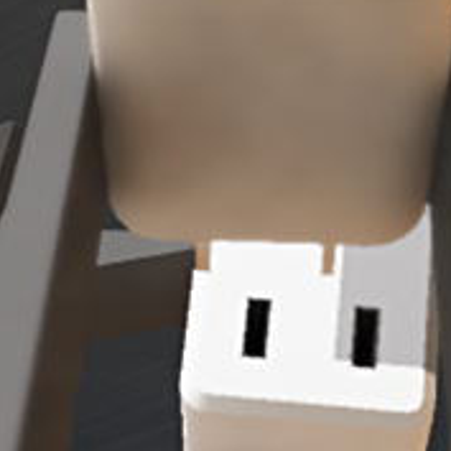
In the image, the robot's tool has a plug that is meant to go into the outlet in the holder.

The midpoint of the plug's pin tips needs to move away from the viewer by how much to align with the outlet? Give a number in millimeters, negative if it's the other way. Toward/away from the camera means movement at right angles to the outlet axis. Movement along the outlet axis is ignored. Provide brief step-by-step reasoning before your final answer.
Tip at (266, 249), outlet at (311, 332)
Gap along the axis ≈ 26.4 mm
Pushed straight in, it lands at (263, 354)
Its miss has a component of 24.5 px toward the viewer
Scale that way ≈ 7.92 px/mm
Offset = 24.5 / 7.92 = 3.1 mm
Final answer: 3.1
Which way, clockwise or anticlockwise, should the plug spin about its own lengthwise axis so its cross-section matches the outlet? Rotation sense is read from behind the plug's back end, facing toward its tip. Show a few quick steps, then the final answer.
Across its tip, its midline runs from (198, 247) to (334, 251)
Matched to the outlet, that would run from (198, 243) to (334, 255)
So it's rolled about 4° anticlockwise
Final answer: clockwise
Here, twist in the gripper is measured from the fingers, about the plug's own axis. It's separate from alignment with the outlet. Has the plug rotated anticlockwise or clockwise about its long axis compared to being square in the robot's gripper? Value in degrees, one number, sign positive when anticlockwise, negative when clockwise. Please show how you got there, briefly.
Across its tip, its midline runs from (198, 247) to (334, 251)
Square in the fingers, that would run from (198, 247) to (334, 251)
So it's rolled about 0°
Final answer: 0
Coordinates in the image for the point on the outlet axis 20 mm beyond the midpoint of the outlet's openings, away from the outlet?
(317, 253)
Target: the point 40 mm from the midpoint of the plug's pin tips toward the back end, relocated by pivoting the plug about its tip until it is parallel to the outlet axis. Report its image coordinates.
(272, 38)
